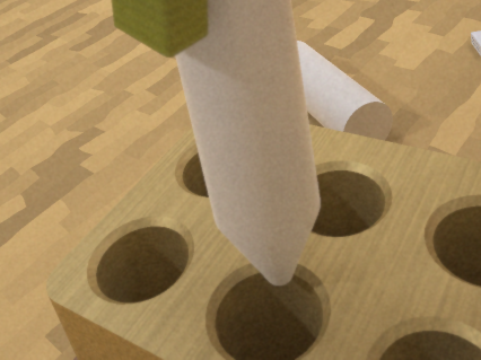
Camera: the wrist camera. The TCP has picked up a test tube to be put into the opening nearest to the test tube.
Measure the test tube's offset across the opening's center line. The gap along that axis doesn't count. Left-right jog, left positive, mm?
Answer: 4.9 mm

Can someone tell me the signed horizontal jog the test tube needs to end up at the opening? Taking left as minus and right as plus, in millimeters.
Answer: -4.9 mm

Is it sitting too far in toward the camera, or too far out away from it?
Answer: Too far out away from it

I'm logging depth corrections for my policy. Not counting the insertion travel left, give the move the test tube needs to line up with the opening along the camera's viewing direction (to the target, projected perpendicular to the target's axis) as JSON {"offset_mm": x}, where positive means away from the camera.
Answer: {"offset_mm": -7.4}

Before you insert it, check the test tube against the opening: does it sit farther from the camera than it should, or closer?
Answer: Farther
